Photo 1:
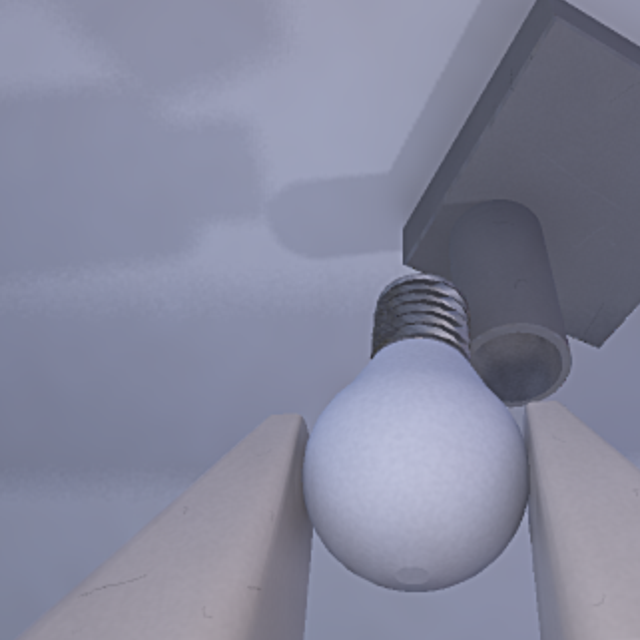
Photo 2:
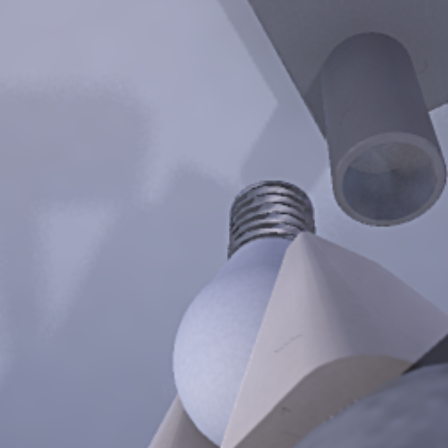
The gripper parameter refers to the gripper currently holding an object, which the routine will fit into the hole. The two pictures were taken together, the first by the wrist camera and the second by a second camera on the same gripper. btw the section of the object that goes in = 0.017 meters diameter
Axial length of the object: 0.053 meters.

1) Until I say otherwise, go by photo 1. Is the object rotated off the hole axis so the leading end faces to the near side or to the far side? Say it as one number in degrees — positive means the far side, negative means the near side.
-2.3

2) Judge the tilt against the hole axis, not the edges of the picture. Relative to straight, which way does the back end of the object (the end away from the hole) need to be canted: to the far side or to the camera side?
Camera side

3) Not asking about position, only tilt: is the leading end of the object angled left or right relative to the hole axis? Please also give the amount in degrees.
Right, 2.5°

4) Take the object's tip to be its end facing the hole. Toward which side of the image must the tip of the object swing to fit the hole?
Left

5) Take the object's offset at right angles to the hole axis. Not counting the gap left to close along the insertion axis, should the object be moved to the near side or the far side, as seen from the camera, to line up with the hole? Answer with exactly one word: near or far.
far

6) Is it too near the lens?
Yes

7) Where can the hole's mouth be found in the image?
(515, 368)

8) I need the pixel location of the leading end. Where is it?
(422, 308)

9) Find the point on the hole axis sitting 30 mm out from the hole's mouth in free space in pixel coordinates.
(533, 492)

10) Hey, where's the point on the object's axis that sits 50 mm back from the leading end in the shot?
(413, 555)

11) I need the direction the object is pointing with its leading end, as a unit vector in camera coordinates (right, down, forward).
[0.03, -0.74, 0.67]

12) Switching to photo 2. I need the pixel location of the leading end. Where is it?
(272, 211)

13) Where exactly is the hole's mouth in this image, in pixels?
(389, 183)

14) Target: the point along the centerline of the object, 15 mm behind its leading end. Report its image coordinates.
(273, 264)

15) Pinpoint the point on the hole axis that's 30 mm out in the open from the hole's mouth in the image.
(412, 290)

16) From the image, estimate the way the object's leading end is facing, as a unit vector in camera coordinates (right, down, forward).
[-0.01, -0.74, 0.67]

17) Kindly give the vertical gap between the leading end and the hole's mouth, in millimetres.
0.6 mm

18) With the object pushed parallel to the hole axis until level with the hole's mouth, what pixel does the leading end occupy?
(272, 209)

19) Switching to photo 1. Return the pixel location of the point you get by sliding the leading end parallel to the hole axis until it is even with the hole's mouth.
(422, 306)
